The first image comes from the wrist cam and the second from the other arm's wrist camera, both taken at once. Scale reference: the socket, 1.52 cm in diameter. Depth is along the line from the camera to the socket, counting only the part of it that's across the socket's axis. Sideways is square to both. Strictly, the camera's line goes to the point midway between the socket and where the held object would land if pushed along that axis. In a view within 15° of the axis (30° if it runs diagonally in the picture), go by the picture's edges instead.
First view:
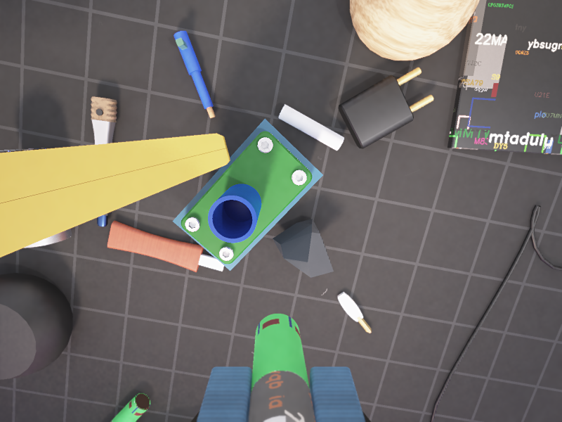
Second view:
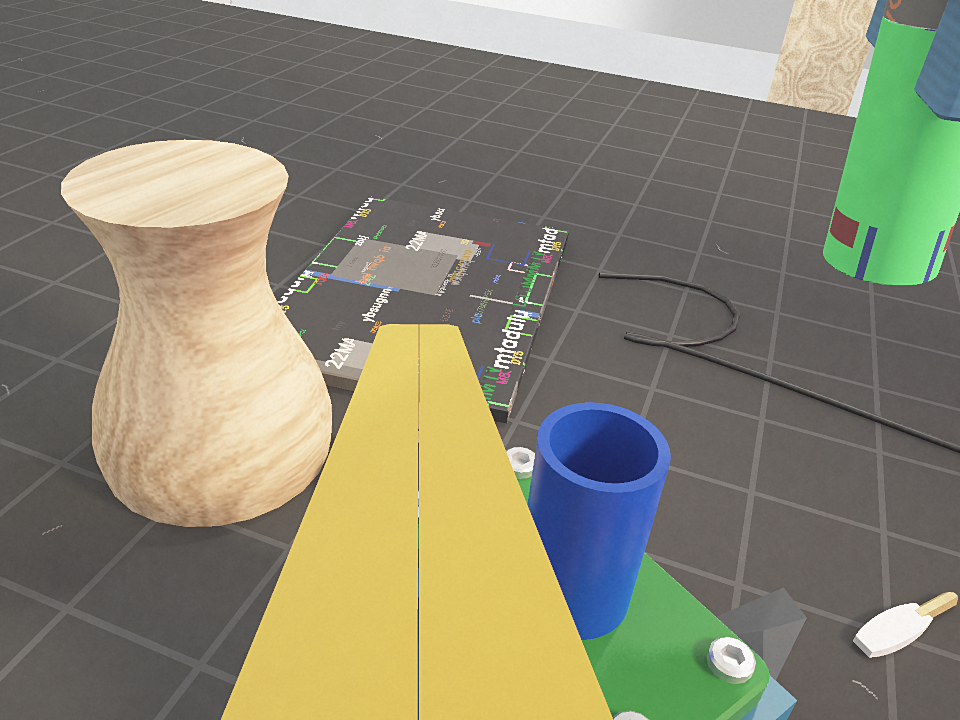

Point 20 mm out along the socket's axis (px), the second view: (629, 324)
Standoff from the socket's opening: 24.9 mm
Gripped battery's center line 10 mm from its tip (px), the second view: (899, 192)

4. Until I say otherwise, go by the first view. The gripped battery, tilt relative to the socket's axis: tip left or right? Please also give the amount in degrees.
1 degree left

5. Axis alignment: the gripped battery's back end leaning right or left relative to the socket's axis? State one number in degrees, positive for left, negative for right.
-1
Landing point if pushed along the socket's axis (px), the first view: (278, 297)

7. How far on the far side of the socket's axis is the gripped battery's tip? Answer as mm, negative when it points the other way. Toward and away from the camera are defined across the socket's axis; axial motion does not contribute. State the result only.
28.0

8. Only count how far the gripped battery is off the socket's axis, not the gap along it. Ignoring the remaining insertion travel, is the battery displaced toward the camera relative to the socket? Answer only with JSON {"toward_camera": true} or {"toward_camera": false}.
{"toward_camera": false}
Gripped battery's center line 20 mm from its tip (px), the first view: (279, 371)
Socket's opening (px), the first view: (232, 219)
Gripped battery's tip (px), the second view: (878, 263)

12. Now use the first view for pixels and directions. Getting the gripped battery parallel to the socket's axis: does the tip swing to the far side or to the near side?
Near side
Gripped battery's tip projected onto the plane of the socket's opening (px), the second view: (819, 406)

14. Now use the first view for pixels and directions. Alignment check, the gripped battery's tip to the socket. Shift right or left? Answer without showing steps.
Left

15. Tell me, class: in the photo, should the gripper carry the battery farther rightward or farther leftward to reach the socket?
It should carry it farther leftward.
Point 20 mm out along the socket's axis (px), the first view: (223, 234)
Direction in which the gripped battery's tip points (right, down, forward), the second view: [0.00, 0.84, 0.54]
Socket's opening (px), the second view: (603, 444)
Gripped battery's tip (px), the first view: (277, 333)
